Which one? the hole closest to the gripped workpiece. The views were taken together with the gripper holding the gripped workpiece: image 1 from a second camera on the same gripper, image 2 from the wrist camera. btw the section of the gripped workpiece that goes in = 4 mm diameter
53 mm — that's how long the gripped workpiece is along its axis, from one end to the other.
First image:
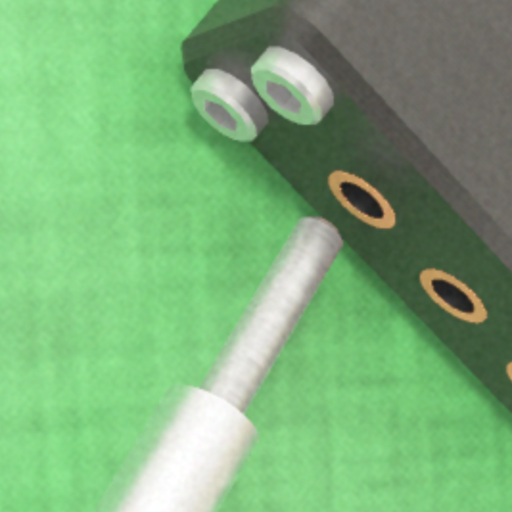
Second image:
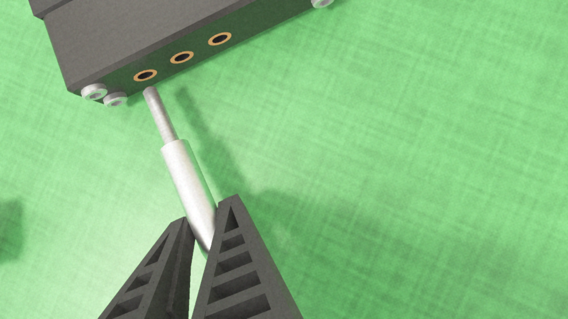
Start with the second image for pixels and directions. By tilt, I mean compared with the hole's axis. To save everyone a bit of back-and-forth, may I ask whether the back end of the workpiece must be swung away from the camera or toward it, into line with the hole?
Away
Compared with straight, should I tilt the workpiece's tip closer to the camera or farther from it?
Closer to the camera.
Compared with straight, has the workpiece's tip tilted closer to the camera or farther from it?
Farther from the camera.
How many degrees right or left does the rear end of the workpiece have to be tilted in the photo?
3° left.
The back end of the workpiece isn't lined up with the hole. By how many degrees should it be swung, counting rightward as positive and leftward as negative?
-3°
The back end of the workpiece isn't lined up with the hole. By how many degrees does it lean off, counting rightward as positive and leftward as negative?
+3°
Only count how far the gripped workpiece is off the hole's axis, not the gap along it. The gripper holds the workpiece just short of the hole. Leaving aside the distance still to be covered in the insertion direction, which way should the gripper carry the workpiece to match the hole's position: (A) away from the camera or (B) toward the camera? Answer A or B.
B
